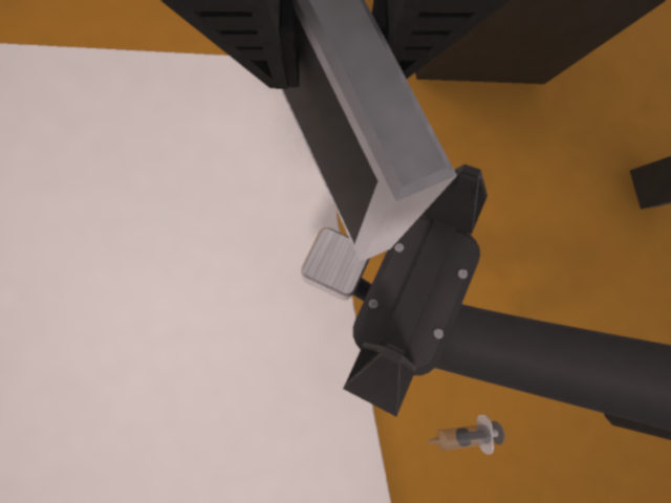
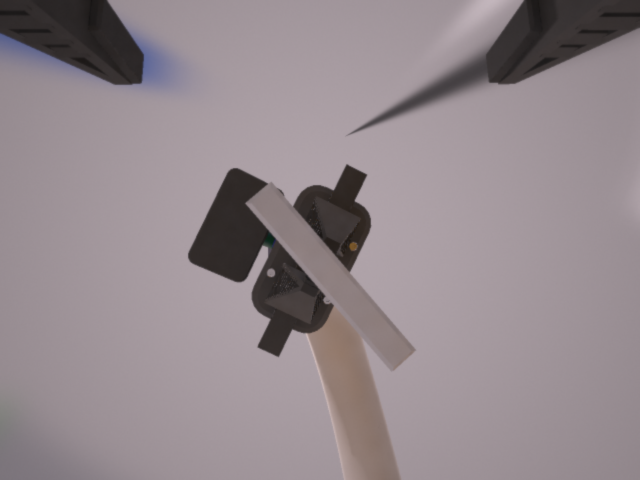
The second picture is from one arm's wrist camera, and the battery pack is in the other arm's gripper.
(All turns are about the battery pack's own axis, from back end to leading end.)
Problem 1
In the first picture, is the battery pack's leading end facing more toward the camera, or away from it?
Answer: away
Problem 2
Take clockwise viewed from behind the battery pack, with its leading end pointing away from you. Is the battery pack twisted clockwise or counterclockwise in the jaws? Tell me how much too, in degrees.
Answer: counterclockwise, 23 degrees
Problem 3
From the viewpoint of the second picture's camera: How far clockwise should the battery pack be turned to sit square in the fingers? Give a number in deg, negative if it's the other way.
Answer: -23
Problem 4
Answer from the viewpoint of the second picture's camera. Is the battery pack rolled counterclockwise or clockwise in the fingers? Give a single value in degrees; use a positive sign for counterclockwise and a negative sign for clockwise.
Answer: -23
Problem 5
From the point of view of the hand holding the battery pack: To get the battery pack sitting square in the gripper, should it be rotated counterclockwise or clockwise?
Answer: clockwise
